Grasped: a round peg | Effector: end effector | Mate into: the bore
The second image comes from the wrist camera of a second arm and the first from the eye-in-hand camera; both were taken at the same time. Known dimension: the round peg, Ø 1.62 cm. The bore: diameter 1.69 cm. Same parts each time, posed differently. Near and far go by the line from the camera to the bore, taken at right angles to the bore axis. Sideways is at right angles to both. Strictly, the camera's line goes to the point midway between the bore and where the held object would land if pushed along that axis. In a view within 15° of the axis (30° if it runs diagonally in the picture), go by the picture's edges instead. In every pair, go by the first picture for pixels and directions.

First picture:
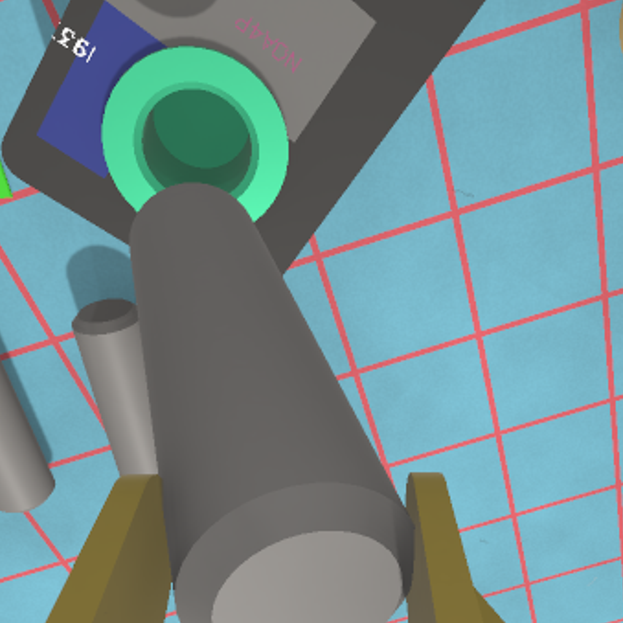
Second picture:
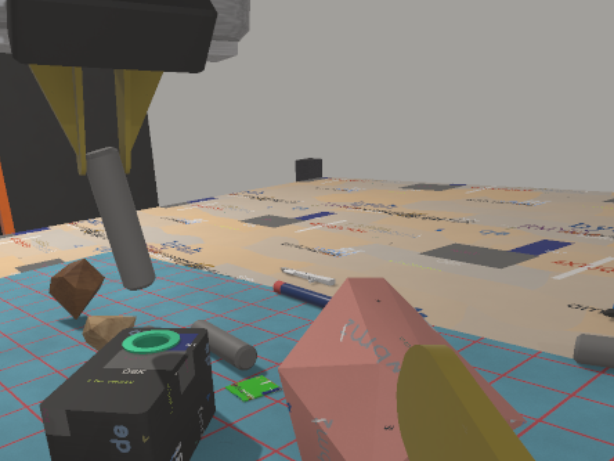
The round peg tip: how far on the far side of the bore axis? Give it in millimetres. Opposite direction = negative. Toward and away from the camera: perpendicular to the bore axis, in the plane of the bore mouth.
4
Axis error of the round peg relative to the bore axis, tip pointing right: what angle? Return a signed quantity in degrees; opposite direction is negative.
-9
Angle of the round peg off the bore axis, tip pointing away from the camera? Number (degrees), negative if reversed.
3
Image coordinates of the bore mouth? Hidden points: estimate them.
[197, 149]

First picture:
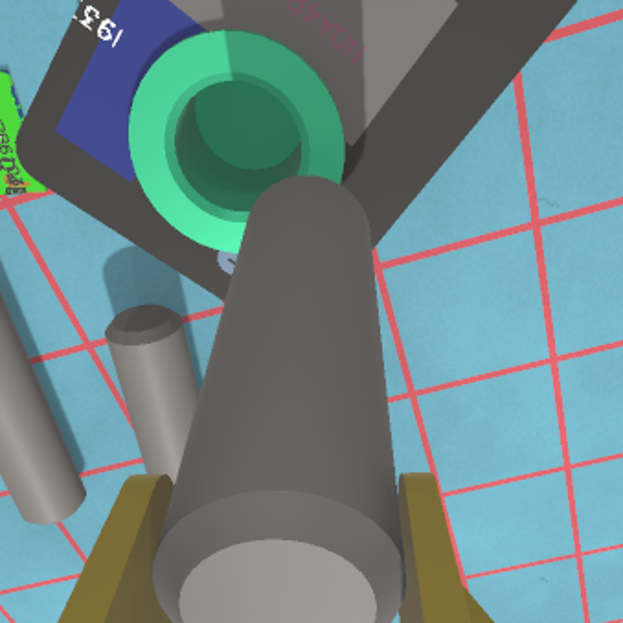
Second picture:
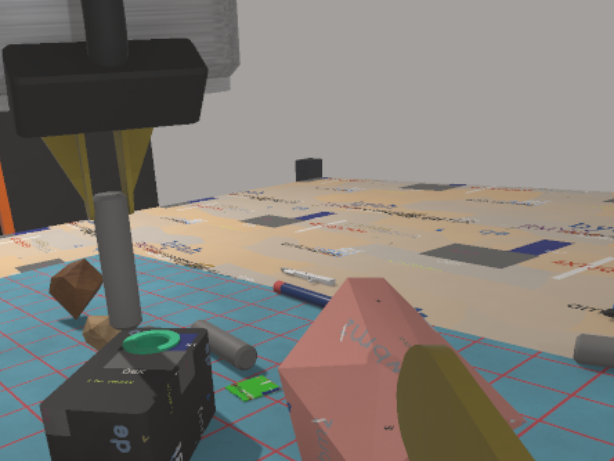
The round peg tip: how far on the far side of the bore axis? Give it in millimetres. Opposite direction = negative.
6
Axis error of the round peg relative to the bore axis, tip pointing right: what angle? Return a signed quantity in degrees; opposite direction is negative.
1
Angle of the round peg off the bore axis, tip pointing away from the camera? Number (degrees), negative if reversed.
1
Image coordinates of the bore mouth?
[237, 152]

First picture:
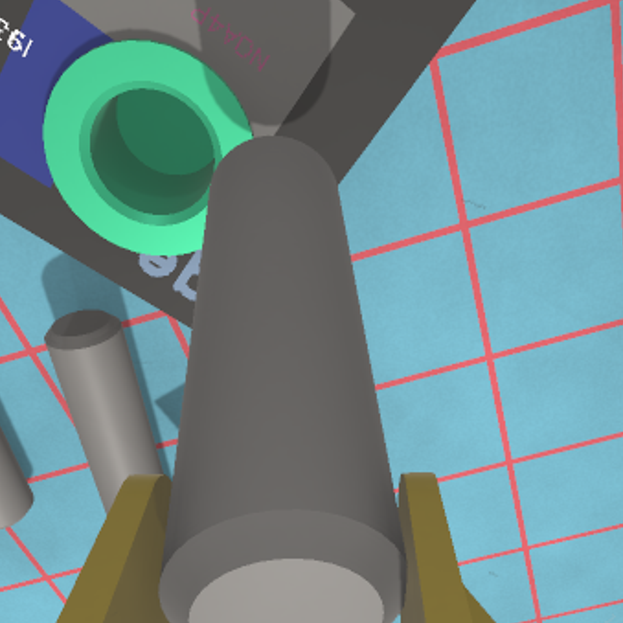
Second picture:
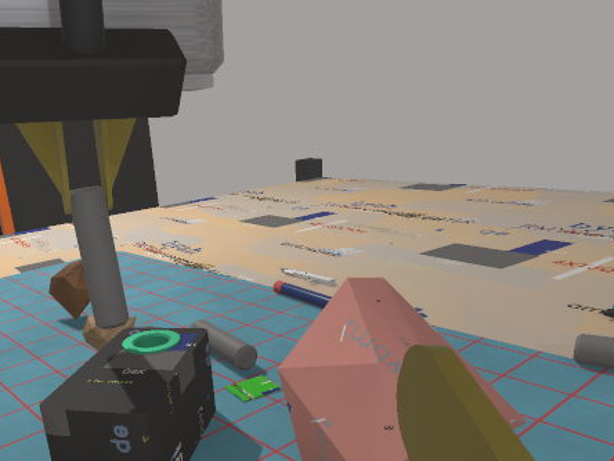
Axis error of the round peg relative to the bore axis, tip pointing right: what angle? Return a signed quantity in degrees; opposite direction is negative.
-3
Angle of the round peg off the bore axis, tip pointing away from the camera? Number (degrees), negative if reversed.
-4
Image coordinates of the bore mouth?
[151, 157]

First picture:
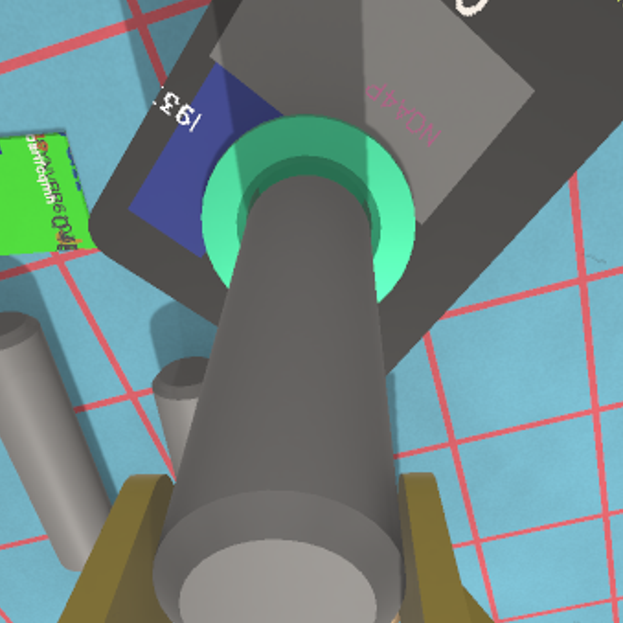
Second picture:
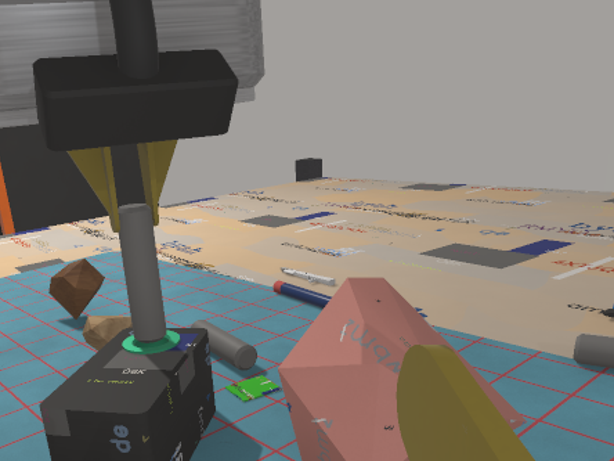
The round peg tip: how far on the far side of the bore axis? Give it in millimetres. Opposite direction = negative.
0
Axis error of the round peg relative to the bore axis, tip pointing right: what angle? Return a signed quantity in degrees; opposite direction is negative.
0
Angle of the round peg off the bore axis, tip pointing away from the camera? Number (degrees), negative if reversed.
0
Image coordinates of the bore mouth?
[308, 230]
